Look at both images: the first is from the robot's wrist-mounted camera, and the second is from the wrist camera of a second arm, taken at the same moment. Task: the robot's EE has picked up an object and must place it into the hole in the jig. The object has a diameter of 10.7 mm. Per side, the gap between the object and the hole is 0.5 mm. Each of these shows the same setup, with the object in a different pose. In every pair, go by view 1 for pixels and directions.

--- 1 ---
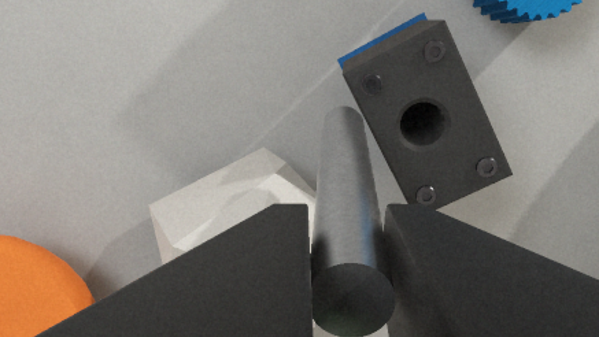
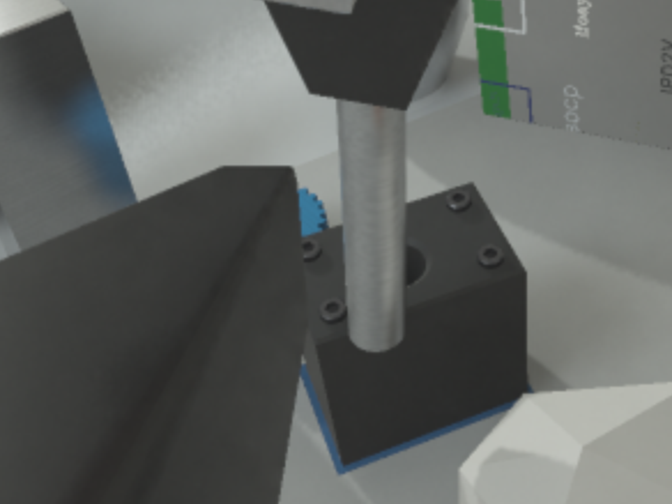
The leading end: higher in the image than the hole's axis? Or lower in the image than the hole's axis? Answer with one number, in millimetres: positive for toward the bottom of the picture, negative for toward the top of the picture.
-0.3
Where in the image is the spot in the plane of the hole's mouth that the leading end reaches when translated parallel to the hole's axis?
[343, 123]

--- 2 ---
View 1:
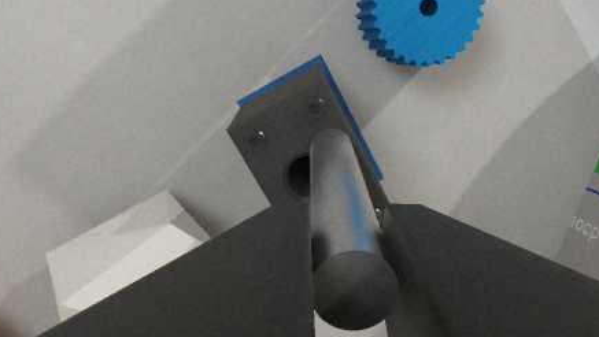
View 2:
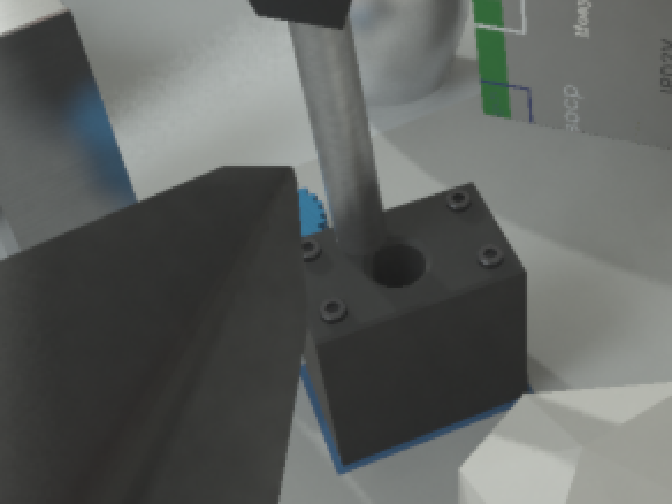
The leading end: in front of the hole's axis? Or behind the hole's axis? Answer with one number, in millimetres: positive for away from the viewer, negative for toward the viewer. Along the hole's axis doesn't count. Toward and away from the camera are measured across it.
-7.3
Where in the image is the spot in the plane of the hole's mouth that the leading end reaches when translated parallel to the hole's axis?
[331, 147]

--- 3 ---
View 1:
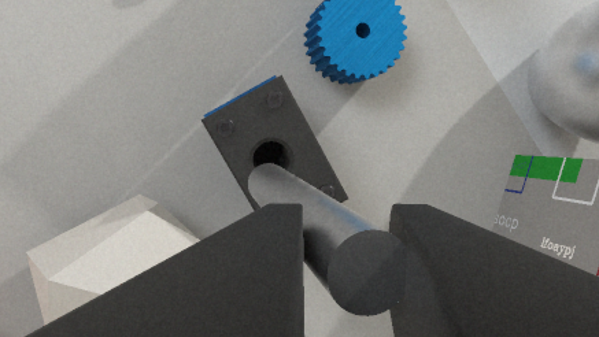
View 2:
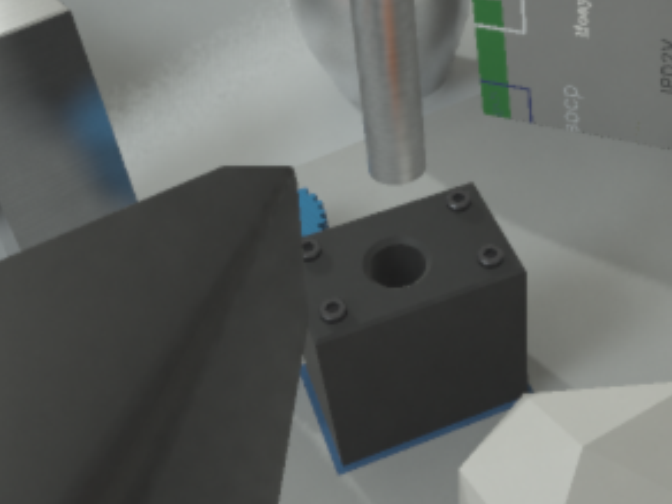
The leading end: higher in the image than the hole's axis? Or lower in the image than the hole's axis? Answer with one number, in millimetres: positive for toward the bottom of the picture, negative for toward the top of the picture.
+3.1
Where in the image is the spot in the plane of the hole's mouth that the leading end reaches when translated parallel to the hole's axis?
[263, 170]

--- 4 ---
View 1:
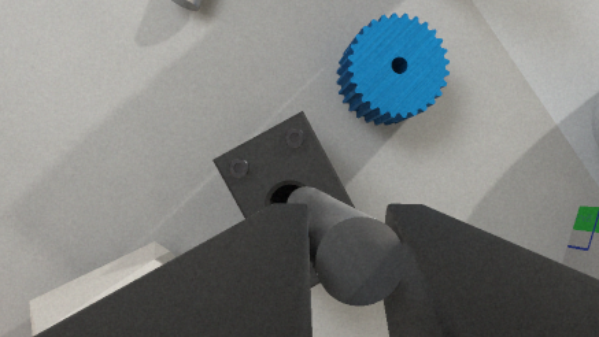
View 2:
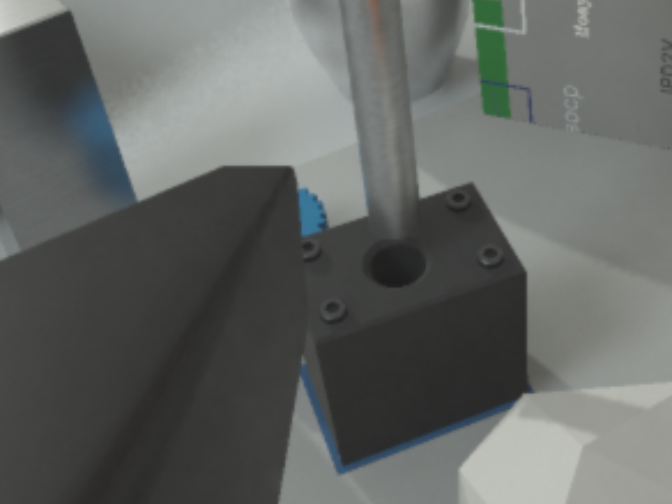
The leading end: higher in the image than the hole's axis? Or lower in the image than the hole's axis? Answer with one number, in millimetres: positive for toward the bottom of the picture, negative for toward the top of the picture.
-0.4
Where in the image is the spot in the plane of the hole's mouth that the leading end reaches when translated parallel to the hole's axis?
[306, 204]

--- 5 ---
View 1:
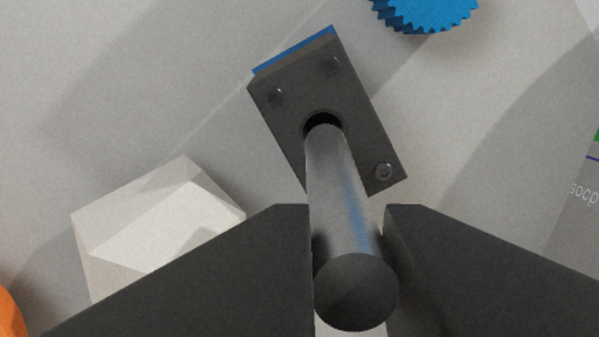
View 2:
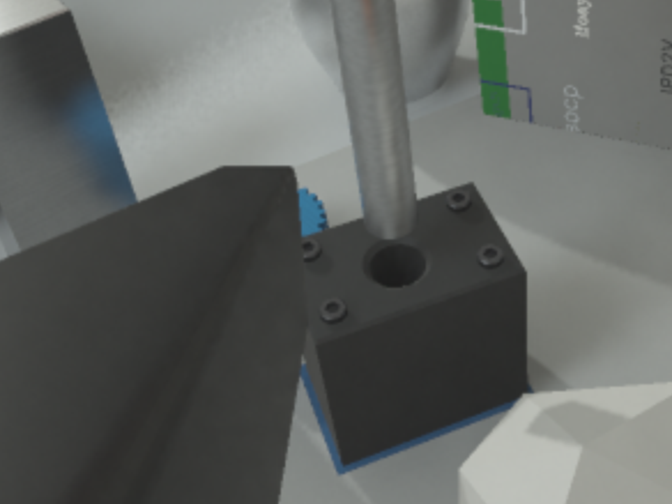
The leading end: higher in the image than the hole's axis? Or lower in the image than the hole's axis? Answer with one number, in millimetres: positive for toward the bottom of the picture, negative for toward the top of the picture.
0.0
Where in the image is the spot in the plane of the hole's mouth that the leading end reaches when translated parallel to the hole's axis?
[323, 133]

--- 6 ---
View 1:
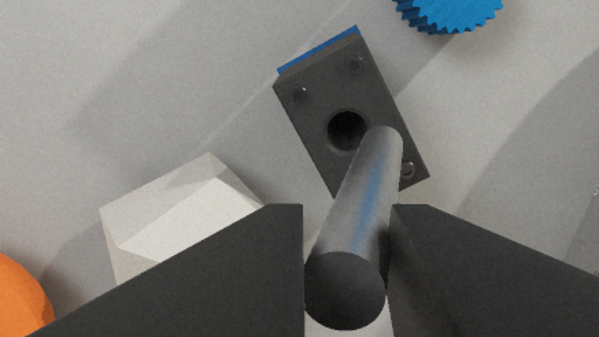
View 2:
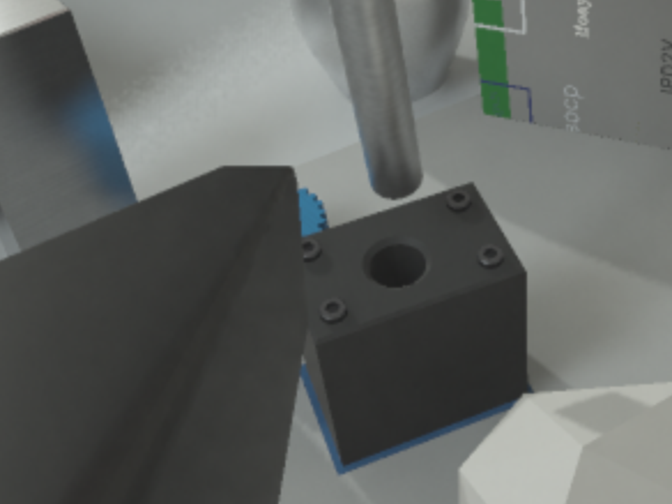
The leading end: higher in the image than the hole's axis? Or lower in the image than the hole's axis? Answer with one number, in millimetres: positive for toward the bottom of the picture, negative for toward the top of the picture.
+0.1
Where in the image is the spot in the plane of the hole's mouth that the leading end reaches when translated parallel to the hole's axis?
[375, 132]
